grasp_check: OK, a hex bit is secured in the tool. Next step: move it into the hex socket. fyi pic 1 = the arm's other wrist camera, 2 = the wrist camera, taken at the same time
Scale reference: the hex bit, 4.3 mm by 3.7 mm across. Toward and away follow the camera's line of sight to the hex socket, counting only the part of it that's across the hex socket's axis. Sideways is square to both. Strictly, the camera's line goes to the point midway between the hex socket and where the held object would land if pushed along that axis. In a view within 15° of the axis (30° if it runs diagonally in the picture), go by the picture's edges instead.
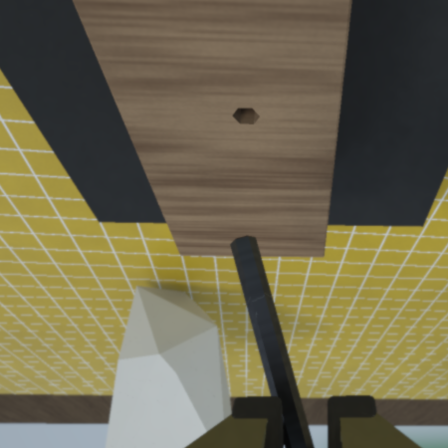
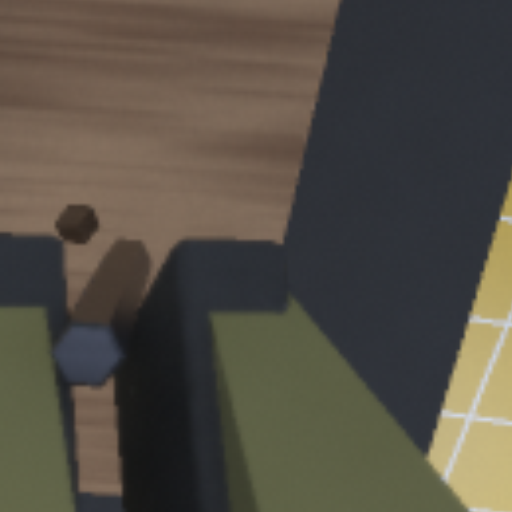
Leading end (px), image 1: (242, 239)
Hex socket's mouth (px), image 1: (246, 116)
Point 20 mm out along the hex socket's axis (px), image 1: (240, 218)
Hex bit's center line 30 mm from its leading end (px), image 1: (293, 424)
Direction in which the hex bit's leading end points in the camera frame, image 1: [-0.28, -0.94, 0.18]
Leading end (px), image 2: (127, 260)
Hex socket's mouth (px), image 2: (77, 224)
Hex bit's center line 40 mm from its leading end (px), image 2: (96, 330)
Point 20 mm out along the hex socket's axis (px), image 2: (116, 298)
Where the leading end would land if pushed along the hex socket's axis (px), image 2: (83, 184)
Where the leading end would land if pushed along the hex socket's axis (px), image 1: (248, 132)
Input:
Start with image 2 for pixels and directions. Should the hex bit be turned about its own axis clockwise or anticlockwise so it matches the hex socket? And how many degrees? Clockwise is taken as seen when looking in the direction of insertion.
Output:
Clockwise, 3°
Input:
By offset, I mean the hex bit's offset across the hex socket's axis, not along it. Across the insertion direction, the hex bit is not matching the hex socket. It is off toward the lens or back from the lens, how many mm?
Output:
Toward the lens, 3 mm.
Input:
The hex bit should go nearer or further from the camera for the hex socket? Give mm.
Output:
Further, 3 mm.
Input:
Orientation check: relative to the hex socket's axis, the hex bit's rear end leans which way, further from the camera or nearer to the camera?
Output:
Nearer
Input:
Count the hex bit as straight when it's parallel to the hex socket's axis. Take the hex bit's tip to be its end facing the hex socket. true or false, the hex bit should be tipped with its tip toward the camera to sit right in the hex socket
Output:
true
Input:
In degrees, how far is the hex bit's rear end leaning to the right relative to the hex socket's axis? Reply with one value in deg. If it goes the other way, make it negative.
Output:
-6
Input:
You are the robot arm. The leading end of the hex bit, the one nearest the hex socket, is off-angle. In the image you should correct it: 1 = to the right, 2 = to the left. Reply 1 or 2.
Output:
2
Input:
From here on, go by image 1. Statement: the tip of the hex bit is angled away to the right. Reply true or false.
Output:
false
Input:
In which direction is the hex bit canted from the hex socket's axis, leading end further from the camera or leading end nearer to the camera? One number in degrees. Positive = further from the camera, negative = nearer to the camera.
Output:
-11
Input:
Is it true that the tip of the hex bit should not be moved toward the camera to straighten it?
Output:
Yes
